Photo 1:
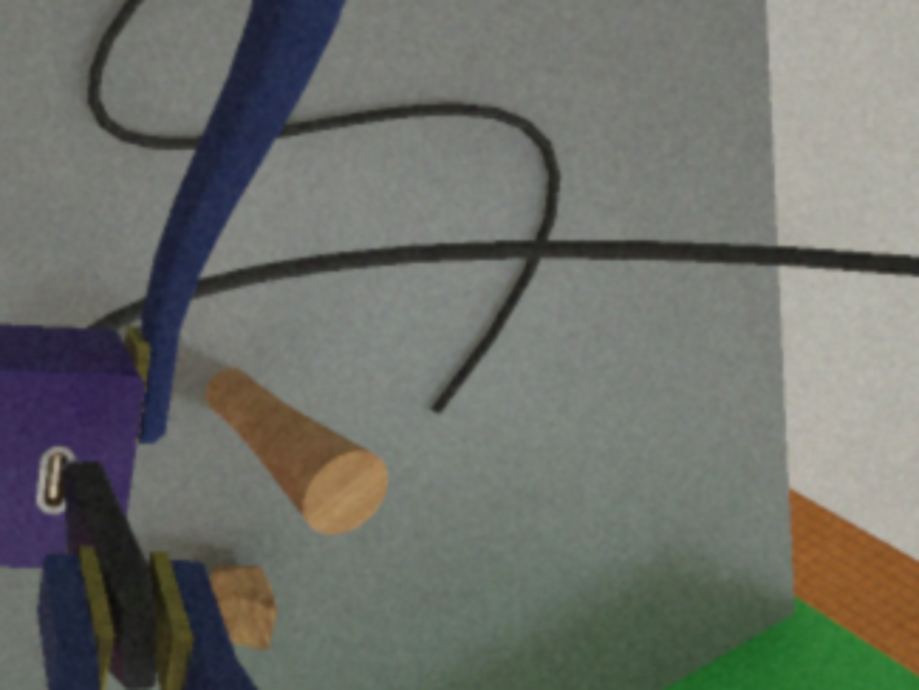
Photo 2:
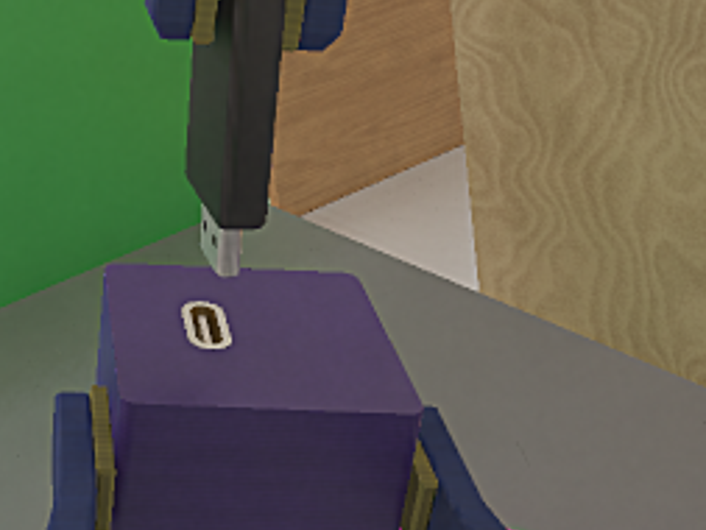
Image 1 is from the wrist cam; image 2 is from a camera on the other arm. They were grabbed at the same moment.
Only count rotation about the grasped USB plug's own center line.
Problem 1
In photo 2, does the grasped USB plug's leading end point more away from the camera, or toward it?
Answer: away

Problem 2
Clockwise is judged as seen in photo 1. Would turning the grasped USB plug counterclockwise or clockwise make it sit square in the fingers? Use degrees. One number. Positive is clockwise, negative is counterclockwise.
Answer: 8.3
